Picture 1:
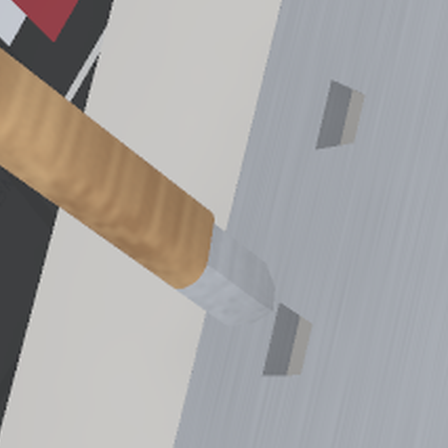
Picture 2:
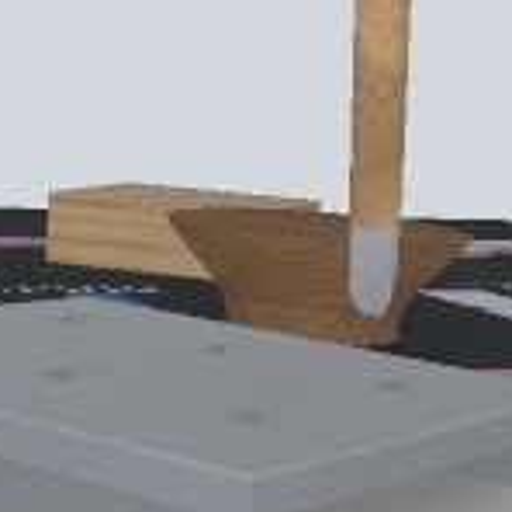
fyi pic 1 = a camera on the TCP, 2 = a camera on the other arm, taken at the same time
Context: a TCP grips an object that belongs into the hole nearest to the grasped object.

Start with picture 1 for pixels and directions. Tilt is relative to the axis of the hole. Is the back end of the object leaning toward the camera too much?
No

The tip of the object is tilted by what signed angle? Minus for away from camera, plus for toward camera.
+9°

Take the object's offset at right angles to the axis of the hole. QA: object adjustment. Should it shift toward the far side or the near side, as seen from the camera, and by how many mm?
Far side, 3 mm

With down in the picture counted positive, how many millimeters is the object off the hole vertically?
-4 mm

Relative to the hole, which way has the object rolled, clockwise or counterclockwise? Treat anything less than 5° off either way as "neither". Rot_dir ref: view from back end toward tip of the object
counterclockwise

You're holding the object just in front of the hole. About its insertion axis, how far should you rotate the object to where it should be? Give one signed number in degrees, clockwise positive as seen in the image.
+28°

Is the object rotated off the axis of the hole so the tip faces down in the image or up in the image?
down

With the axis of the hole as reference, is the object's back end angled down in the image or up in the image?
up

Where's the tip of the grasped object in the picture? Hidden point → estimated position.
(265, 303)

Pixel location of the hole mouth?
(288, 344)

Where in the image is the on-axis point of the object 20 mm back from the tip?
(134, 205)

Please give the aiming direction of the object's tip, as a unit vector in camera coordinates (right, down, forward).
[0.65, 0.56, 0.51]

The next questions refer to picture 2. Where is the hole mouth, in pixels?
(406, 386)

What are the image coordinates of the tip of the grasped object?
(372, 307)

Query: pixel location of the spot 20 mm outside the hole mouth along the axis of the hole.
(421, 206)

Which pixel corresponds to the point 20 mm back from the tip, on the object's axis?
(378, 137)

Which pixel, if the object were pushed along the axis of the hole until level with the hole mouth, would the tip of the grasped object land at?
(366, 386)

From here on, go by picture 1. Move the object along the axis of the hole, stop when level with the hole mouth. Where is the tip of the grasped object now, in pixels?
(315, 313)

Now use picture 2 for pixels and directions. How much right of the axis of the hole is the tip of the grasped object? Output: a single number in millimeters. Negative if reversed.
-4

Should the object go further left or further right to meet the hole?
right

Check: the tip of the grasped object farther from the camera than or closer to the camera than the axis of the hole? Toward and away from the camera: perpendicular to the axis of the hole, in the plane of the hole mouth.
closer

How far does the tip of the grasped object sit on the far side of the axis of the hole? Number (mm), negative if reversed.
-2
